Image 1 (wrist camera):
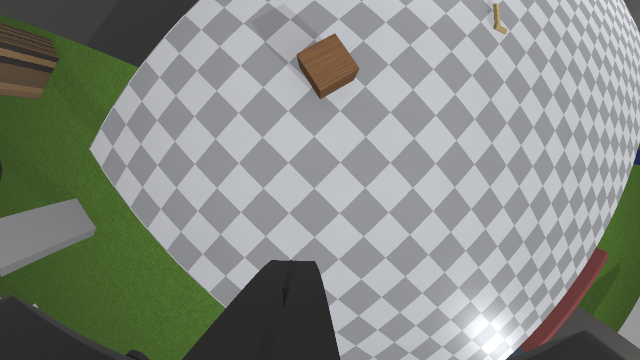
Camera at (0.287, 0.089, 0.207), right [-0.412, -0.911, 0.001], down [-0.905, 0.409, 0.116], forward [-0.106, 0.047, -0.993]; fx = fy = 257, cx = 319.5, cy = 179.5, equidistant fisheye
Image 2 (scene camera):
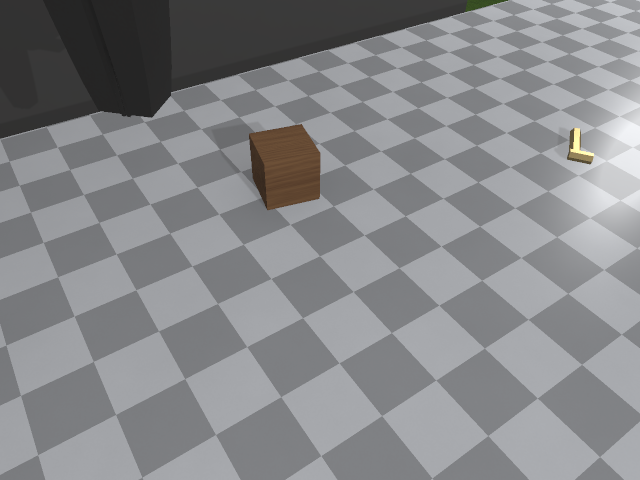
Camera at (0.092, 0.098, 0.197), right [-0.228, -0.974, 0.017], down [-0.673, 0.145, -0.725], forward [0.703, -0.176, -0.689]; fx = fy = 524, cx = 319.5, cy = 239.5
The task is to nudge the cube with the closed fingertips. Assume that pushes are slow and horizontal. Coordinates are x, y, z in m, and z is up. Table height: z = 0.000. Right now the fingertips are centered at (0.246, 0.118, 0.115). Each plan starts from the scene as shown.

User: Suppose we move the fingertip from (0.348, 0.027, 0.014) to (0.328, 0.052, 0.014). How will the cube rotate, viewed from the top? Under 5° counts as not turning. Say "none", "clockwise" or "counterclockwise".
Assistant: clockwise

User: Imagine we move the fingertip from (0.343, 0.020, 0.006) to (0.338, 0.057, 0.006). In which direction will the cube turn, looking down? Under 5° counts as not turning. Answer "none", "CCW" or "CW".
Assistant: CW

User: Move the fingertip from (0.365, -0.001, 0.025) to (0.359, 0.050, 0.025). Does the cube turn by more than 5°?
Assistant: Yes.

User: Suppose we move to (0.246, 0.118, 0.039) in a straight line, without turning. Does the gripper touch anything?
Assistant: No

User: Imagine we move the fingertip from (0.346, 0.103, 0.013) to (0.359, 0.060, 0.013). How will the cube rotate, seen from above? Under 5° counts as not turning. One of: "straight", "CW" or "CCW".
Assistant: CW

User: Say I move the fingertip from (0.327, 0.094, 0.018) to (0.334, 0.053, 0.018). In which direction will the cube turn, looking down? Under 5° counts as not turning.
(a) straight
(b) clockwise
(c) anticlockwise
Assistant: c
